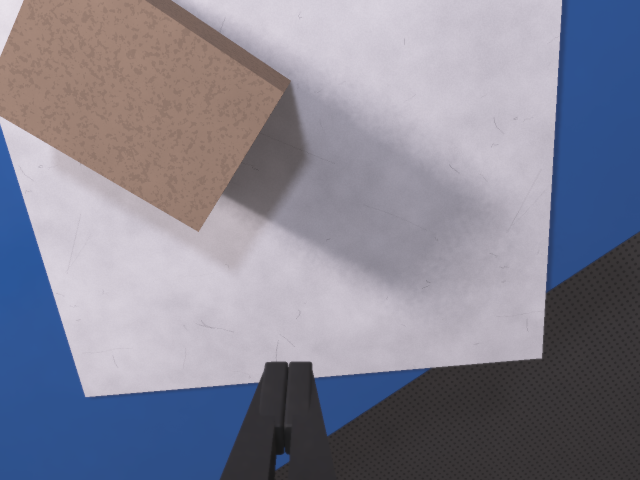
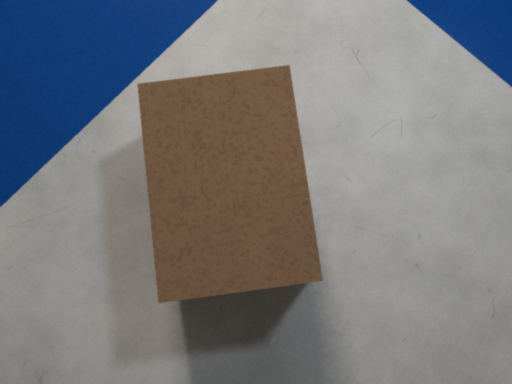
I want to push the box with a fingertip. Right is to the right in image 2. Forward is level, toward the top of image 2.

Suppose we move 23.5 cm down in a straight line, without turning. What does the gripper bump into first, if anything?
The table
